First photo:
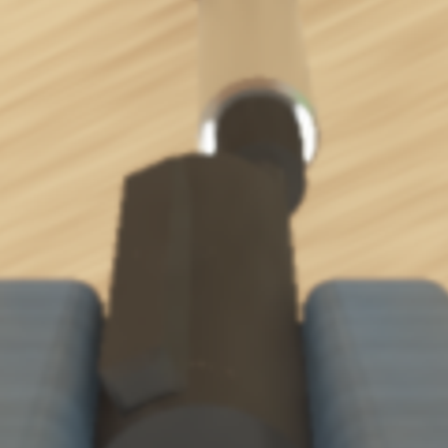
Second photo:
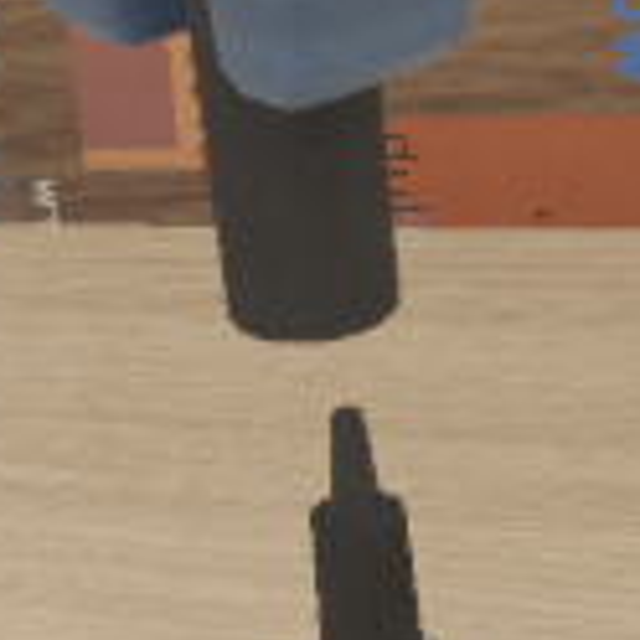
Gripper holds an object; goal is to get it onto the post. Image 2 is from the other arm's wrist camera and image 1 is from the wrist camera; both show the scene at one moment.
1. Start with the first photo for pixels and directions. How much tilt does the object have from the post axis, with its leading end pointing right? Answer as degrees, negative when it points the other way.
+0.3

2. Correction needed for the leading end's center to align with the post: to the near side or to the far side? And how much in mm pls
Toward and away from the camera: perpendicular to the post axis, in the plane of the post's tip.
1.3 mm to the far side

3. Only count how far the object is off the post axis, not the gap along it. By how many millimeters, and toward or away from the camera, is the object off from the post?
1.3 mm toward the camera.

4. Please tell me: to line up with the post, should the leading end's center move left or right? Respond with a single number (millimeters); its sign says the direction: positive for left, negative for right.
-3.8
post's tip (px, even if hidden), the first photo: (265, 218)
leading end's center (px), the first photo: (205, 231)
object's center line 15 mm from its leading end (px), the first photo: (204, 327)
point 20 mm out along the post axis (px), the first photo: (275, 343)
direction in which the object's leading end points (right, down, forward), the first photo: [0.01, -0.36, 0.93]
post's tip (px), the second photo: (347, 413)
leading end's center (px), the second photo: (314, 309)
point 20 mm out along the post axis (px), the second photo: (311, 86)
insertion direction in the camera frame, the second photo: [0.07, 0.80, 0.59]
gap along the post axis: 5.2 mm
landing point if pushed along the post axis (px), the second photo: (323, 389)
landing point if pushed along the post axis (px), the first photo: (205, 202)
